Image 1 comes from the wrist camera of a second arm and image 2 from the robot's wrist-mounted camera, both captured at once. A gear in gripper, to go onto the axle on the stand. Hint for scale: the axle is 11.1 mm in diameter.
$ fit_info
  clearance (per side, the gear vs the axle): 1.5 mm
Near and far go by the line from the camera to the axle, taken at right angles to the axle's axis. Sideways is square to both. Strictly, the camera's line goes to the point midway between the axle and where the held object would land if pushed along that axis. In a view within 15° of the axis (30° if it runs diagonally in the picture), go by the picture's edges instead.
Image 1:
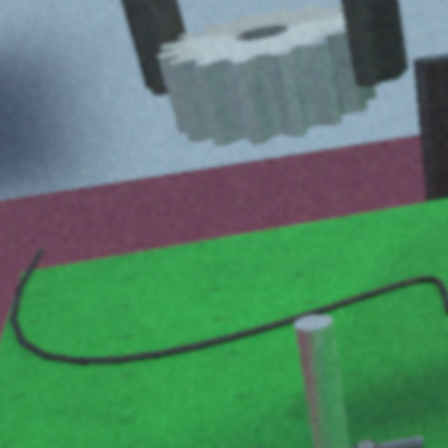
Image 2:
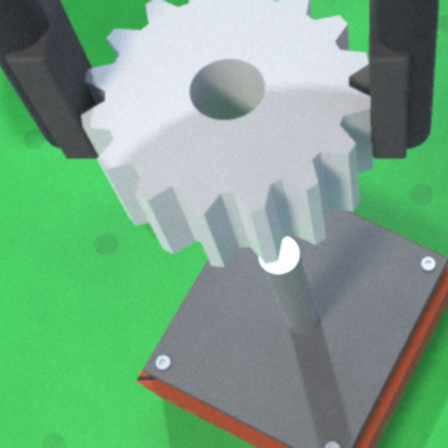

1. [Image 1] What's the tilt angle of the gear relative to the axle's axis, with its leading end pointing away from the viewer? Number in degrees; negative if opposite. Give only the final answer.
+7

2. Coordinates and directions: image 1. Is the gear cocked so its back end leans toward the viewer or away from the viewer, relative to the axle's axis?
toward

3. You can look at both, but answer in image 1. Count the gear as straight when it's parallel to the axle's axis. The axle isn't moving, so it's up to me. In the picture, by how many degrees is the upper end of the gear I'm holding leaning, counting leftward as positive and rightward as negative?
4°

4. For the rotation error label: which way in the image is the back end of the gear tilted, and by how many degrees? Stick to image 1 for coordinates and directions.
Left, 4°

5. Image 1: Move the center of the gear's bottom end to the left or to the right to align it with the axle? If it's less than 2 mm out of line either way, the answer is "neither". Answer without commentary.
neither

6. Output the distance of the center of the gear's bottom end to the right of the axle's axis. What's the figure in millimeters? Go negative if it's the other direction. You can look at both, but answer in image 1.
-1

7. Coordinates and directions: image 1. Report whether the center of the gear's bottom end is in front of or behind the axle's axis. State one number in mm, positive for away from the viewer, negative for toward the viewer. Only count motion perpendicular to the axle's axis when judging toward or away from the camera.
-1

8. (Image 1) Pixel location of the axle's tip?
(313, 322)

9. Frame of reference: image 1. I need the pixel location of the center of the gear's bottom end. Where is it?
(278, 108)

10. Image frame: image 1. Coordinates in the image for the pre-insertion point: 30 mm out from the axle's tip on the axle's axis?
(298, 222)

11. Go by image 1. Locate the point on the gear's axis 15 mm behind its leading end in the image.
(266, 52)

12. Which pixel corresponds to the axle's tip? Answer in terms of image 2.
(278, 254)

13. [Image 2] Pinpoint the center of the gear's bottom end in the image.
(244, 151)

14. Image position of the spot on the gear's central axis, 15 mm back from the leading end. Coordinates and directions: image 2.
(232, 106)

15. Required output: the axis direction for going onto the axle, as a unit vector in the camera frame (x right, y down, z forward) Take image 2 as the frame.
[0.00, 0.28, 0.96]

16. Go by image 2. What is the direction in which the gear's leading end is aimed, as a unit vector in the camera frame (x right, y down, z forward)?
[0.00, 0.41, 0.91]

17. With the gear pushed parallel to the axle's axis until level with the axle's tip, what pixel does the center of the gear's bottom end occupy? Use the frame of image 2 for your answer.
(281, 251)

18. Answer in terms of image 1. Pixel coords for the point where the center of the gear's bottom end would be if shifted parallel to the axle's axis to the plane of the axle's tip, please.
(309, 323)
